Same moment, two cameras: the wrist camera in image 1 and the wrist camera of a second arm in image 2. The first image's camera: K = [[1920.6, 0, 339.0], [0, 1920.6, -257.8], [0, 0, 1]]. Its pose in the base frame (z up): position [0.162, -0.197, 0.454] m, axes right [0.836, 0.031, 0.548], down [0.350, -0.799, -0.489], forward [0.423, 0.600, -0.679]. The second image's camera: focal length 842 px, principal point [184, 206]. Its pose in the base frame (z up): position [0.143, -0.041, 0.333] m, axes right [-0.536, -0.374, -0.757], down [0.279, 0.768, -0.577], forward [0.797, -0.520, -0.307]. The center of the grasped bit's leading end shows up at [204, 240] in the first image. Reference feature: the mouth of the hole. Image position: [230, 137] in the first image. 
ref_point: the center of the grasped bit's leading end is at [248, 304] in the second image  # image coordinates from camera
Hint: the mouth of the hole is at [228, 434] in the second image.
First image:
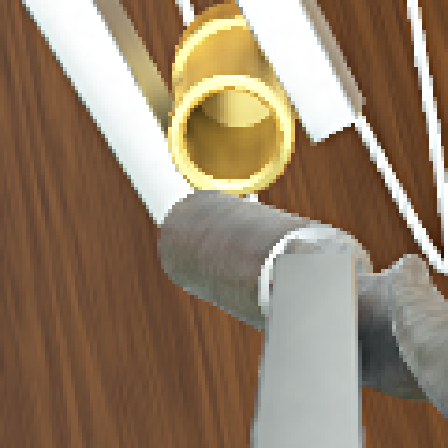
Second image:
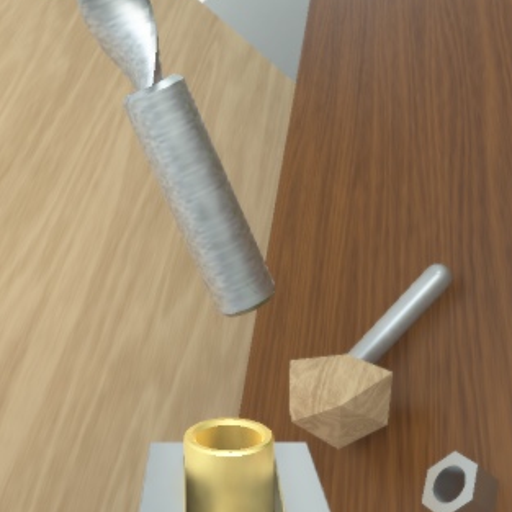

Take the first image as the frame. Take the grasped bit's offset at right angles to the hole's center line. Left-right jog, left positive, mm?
-1 mm

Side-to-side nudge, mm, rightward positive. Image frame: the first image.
1 mm

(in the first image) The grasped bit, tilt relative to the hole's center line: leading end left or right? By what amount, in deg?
16° left

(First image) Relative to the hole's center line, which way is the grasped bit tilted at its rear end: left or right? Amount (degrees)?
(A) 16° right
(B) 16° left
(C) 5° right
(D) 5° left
A

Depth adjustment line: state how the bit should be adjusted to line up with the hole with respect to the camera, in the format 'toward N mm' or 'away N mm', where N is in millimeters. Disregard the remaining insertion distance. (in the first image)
toward 5 mm

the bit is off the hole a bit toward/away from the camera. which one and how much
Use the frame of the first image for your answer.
away, 5 mm

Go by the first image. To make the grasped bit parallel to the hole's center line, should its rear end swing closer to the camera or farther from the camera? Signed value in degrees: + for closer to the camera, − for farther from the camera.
-17

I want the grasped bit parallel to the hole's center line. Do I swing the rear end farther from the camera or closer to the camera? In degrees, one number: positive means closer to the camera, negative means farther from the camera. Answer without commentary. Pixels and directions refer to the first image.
-17

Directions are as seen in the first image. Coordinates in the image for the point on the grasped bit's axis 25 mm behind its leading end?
[266, 266]

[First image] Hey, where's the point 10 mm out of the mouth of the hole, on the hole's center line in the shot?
[226, 163]

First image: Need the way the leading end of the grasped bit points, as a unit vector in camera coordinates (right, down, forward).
[-0.32, 0.13, 0.94]

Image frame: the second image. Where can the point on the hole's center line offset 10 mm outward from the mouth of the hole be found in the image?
[227, 381]

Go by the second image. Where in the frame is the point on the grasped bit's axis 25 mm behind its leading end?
[192, 179]

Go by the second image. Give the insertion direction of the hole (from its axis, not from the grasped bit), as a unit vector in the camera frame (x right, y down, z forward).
[0.02, 0.99, 0.14]

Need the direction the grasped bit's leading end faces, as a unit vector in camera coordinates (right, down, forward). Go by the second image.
[0.40, 0.90, 0.18]

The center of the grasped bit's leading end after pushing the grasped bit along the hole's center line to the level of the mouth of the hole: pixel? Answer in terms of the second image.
[249, 426]

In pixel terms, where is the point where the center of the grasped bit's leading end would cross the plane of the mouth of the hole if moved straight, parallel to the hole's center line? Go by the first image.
[215, 174]

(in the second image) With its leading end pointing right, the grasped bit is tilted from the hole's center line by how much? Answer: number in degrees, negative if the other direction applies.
22

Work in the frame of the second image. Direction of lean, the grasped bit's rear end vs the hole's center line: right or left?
Left

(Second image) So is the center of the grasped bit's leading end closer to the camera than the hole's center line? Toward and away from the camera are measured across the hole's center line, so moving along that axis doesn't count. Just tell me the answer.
No
